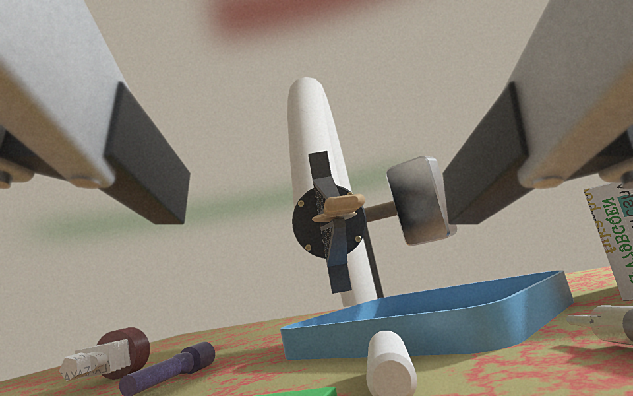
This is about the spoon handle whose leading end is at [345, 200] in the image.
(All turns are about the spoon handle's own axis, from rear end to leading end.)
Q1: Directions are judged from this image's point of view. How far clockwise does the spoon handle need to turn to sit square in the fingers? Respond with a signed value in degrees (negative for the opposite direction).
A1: -2
